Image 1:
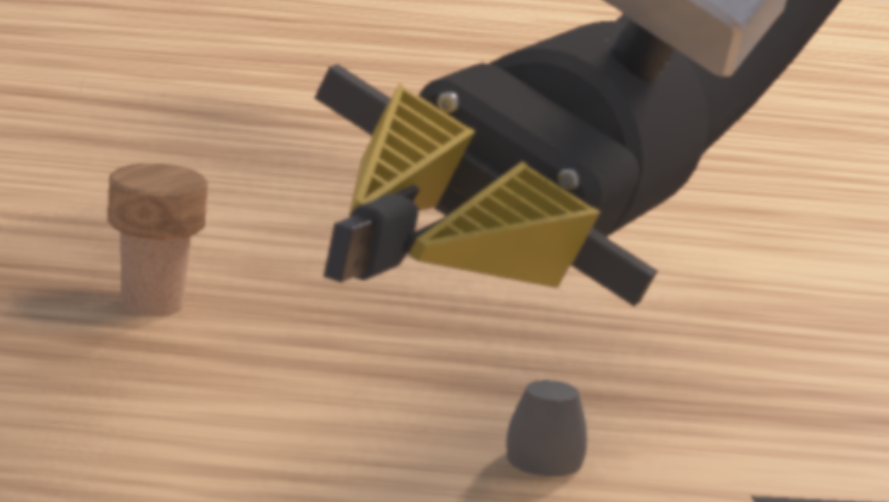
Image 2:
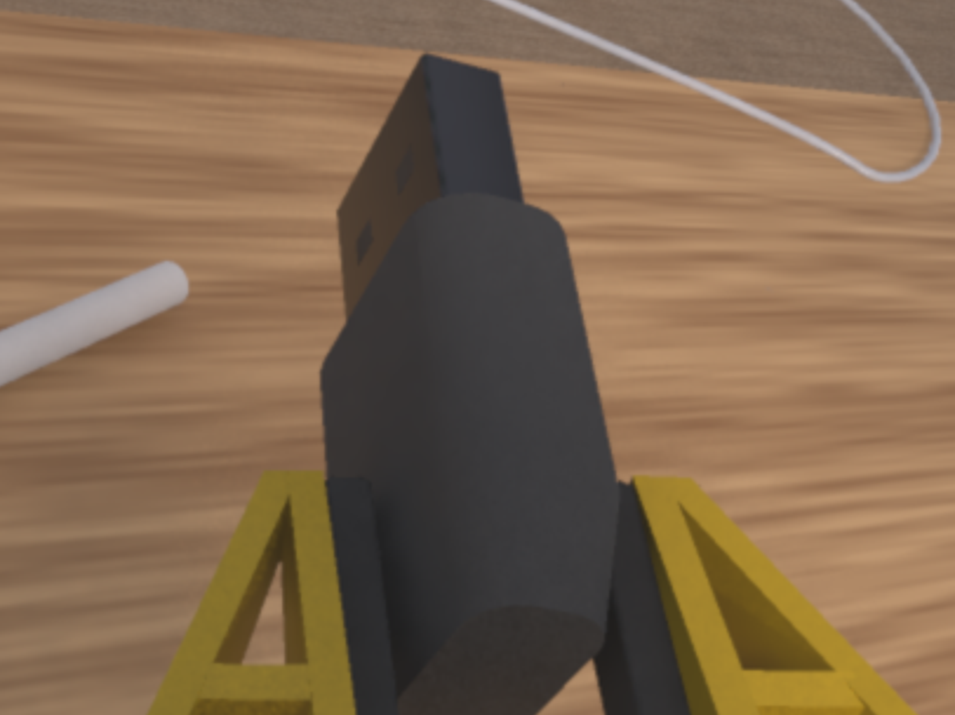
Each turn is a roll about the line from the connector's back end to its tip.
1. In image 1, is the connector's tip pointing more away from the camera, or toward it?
toward
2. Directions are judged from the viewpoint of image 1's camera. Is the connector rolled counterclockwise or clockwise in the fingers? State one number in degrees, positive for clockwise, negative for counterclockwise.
-16
